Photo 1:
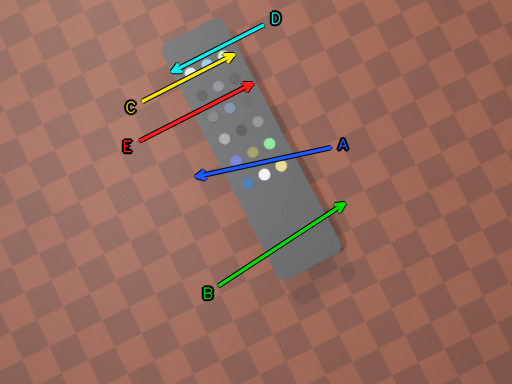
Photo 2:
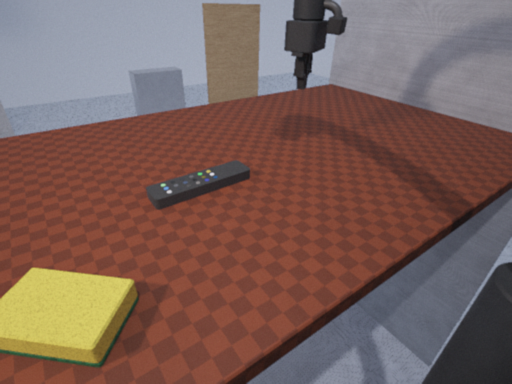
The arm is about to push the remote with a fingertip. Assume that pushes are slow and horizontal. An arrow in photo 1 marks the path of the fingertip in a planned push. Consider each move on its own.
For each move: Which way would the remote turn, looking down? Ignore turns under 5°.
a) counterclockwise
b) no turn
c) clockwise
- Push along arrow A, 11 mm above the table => c
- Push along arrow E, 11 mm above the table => c
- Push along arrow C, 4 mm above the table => c
